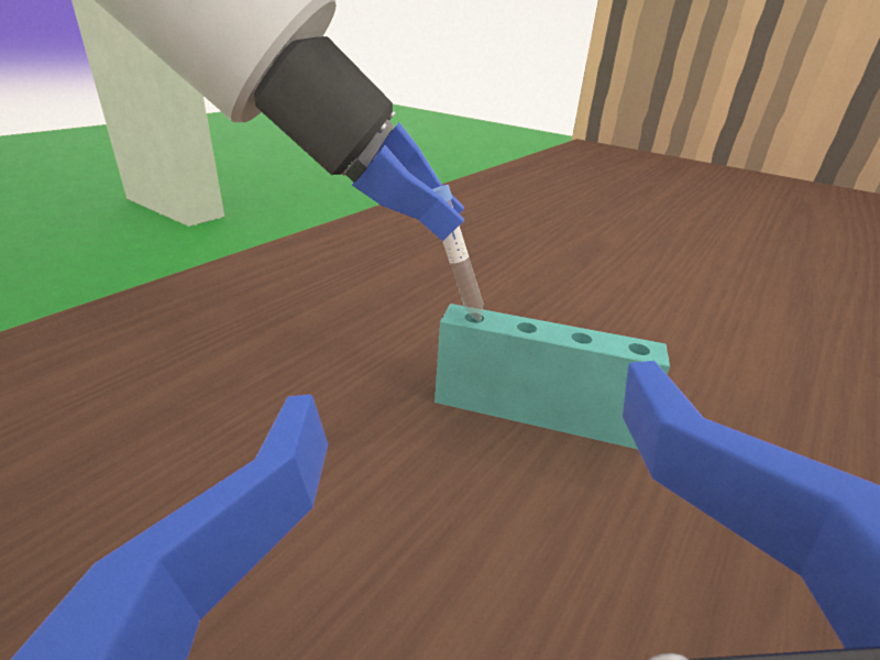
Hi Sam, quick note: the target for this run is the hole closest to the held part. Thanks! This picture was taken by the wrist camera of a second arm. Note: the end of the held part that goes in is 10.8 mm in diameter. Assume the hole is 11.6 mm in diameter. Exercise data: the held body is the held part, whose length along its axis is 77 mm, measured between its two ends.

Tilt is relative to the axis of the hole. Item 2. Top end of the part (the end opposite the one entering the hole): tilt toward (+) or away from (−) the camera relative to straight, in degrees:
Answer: -6.4°

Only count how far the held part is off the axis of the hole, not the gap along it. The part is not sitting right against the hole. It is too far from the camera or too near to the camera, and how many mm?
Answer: Too near to the camera, by 4 mm.

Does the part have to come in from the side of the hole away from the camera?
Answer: No

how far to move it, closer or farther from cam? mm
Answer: farther, 4 mm

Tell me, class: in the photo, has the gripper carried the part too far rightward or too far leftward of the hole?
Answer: It has carried it too far rightward.

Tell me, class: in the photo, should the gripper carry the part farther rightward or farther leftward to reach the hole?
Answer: It should carry it farther leftward.

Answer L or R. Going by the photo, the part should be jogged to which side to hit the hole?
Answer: L

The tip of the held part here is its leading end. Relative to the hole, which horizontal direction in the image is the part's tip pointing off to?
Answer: Right
